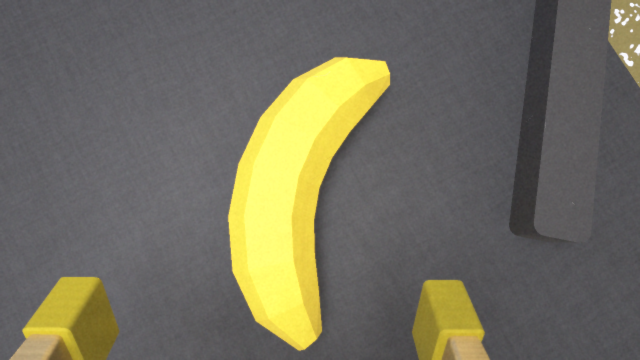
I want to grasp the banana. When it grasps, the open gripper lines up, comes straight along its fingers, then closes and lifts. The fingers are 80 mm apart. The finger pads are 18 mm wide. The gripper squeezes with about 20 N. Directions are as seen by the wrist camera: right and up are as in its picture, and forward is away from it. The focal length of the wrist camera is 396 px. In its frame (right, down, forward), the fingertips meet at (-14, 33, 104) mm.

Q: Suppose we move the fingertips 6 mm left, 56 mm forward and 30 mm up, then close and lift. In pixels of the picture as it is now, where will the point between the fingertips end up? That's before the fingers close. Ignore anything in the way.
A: (270, 188)

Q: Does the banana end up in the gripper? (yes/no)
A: yes

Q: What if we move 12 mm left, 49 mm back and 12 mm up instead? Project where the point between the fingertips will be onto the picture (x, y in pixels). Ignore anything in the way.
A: (135, 335)

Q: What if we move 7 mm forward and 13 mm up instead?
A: (270, 253)
